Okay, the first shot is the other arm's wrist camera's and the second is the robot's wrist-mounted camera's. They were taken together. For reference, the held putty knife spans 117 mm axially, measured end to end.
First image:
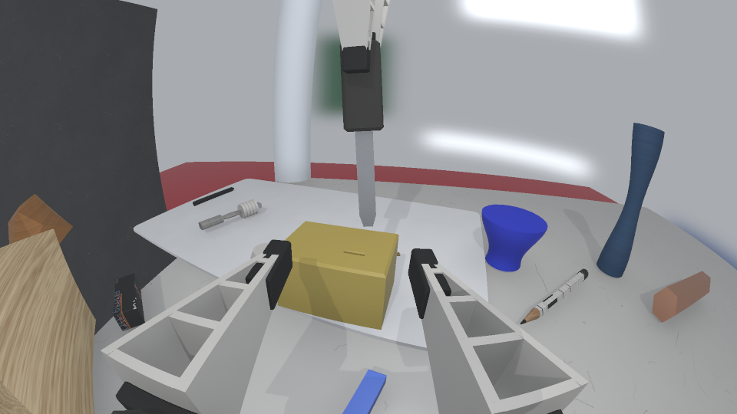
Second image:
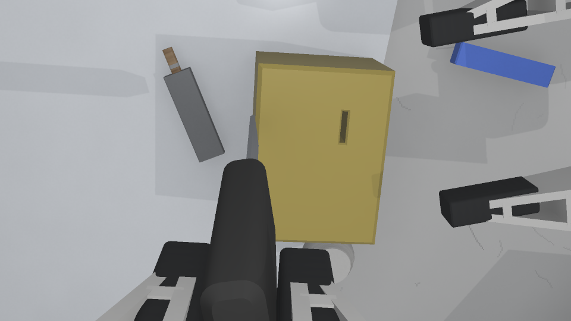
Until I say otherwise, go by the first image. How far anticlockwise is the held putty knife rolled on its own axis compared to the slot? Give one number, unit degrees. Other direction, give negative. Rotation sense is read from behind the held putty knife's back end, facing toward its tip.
12
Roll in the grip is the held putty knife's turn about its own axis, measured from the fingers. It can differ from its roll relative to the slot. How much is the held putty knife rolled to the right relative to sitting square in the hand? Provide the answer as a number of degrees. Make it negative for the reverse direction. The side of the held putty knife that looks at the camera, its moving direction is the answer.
12
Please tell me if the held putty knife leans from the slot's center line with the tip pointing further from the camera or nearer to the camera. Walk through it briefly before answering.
If it were straight, the held putty knife would be seen about 64° from end-on
It's seen about 67° from end-on
Its back end leans 67 - 64 = 3° further from the camera, so its tip points nearer to the camera
Answer: nearer
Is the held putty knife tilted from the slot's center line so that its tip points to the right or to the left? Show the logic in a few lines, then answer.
Tip at (368, 226)
50 mm back along its center line: (364, 149)
If it were straight, that would be at (371, 150)
The difference has a component of 6.5 px to the left
At about 1.66 px/mm, that's 6.5 / 1.66 = 3.9 mm
Its back end leans asin(3.9 / 50) = 4° that way, so its tip points to the right
Answer: right
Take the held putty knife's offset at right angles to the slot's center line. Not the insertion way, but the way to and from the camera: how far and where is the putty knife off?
30.9 mm too far from the camera
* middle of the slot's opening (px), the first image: (354, 252)
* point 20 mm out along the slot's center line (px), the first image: (354, 220)
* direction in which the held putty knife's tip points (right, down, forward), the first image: [0.04, 0.95, 0.31]
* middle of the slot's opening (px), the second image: (344, 127)
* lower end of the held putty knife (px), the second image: (254, 123)
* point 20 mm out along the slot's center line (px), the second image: (354, 142)
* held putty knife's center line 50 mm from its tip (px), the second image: (251, 181)
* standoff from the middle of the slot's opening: 1.7 mm
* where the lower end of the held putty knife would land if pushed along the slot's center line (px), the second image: (254, 122)
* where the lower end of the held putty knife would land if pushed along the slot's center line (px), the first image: (368, 228)
